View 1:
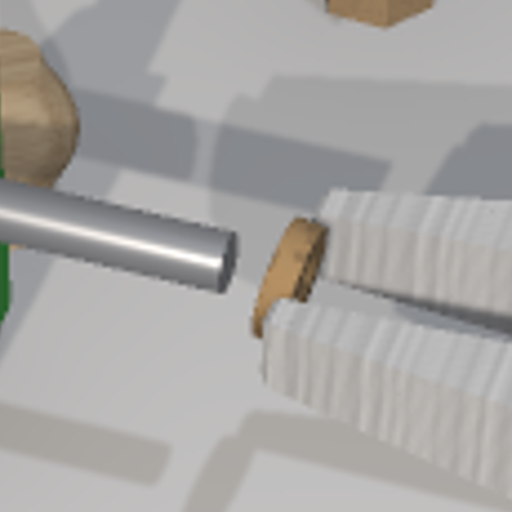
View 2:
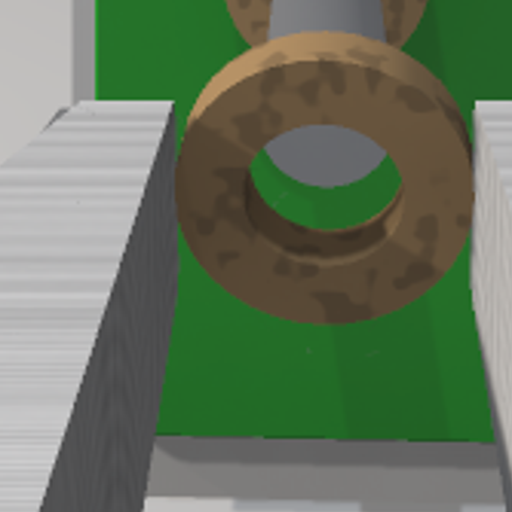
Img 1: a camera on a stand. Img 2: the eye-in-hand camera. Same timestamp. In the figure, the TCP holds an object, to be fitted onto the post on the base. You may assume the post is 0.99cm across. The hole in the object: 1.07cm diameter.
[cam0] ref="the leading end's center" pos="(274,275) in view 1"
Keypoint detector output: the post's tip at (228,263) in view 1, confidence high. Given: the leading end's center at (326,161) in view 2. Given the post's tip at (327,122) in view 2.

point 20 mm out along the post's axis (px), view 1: (350,291)
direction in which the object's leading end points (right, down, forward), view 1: [-0.92, -0.37, 0.10]
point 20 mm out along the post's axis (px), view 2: (327,221)
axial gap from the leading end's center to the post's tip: 8 mm
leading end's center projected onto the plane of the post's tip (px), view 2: (326,127)
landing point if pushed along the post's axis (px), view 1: (228,265)

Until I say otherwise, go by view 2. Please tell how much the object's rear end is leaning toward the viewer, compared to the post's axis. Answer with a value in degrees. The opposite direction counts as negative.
-9

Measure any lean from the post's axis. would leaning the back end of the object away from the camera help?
no
